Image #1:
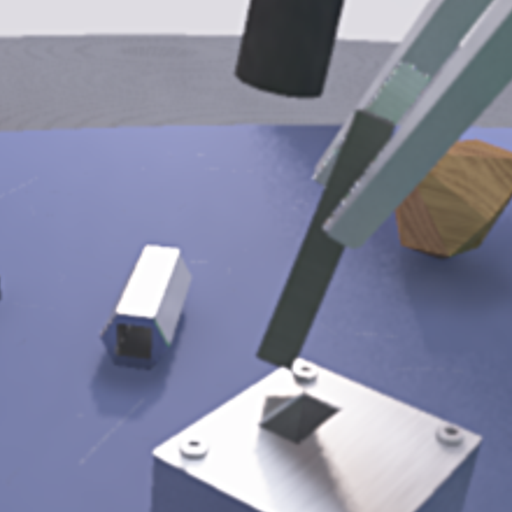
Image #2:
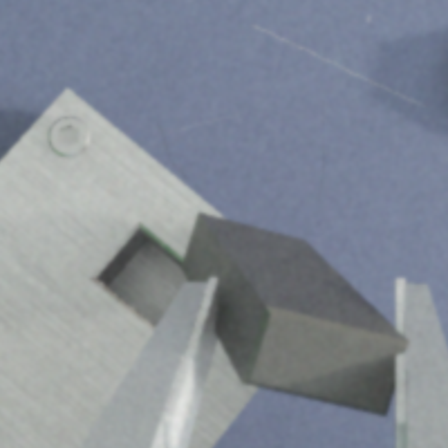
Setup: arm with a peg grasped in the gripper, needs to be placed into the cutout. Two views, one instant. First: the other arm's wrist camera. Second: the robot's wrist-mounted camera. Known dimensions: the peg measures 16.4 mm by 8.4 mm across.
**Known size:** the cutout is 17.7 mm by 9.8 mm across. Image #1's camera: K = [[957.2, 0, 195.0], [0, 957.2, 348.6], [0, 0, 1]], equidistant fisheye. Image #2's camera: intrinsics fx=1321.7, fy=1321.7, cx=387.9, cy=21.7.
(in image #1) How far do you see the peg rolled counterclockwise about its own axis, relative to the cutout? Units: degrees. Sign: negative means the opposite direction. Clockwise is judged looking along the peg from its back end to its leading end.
24.0

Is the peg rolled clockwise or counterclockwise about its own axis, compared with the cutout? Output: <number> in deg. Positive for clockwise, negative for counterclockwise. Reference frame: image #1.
-24.0

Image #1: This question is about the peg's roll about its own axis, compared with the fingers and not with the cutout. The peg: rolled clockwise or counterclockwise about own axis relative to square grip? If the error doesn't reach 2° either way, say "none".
clockwise

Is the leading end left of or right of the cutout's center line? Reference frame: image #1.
left

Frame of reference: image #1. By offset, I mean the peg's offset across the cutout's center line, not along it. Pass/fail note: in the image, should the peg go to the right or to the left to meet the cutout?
To the right

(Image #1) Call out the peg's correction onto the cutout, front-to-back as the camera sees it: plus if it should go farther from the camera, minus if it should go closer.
-10.7 mm

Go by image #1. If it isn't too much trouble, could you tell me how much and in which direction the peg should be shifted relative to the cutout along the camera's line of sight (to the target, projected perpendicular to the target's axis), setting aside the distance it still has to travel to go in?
10.7 mm toward the camera

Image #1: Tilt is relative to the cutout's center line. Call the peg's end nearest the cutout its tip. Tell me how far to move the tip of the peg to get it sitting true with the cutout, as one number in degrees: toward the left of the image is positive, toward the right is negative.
-14.8°

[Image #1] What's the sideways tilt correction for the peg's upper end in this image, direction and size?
Left, 14.8°

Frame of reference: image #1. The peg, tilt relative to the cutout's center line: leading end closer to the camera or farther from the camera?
closer

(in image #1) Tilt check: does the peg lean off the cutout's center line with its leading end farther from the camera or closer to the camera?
closer
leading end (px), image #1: (277, 356)
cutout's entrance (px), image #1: (300, 416)
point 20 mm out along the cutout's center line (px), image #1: (313, 332)
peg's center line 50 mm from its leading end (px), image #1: (367, 139)
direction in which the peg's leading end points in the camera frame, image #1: [-0.35, 0.89, 0.30]
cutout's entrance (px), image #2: (162, 289)
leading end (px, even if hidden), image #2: (242, 252)
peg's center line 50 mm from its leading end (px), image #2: (317, 349)
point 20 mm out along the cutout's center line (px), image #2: (155, 281)
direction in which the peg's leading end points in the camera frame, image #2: [-0.27, -0.04, 0.96]
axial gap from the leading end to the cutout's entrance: 7.6 mm
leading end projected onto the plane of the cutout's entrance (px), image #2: (242, 257)
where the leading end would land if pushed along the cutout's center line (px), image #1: (273, 386)
